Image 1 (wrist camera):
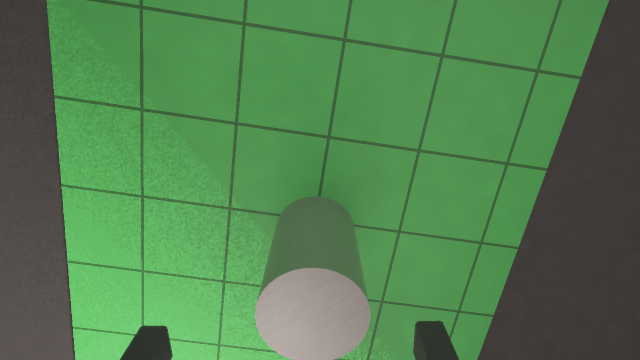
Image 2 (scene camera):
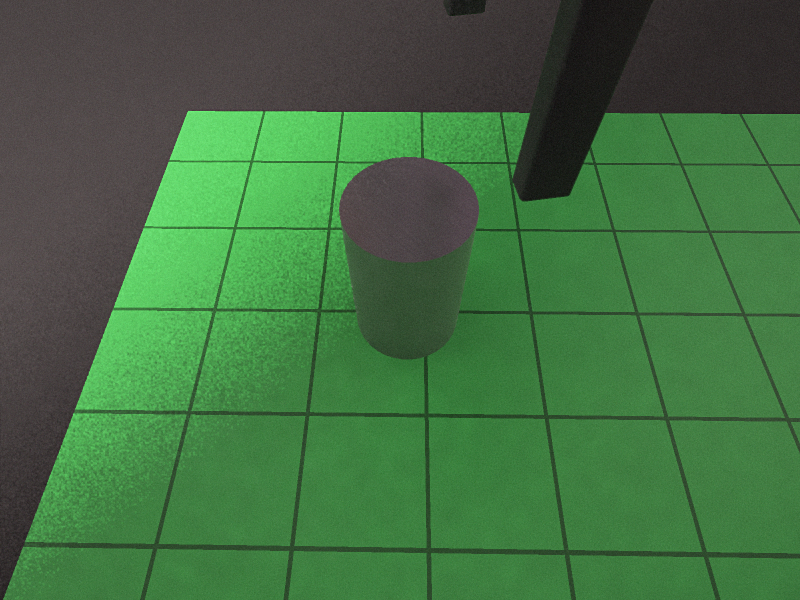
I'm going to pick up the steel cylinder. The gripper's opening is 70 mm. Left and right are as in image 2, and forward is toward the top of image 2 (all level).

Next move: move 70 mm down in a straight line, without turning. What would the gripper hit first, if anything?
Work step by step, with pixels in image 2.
Path of the gripper's tip: [496, 84] to [466, 242]
Height above the table: 112 mm to 43 mm
Nothing is in the way.
Answer: Nothing
